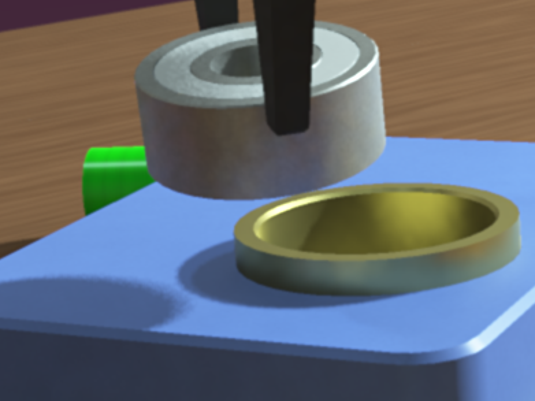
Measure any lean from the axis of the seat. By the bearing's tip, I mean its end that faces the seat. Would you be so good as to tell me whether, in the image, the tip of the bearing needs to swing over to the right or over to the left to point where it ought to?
It needs to swing 2° over to the left.

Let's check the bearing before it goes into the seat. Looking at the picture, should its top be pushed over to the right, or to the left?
Right

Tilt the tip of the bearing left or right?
Left

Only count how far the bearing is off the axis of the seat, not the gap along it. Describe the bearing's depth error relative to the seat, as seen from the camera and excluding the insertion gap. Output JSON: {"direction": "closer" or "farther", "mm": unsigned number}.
{"direction": "closer", "mm": 4}

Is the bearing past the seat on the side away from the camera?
No

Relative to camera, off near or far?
Near

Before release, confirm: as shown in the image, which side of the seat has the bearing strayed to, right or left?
Left

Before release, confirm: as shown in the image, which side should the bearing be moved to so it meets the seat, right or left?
Right

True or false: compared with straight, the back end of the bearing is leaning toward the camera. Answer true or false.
true

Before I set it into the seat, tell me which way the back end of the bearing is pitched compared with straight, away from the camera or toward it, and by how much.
Toward the camera by 9°
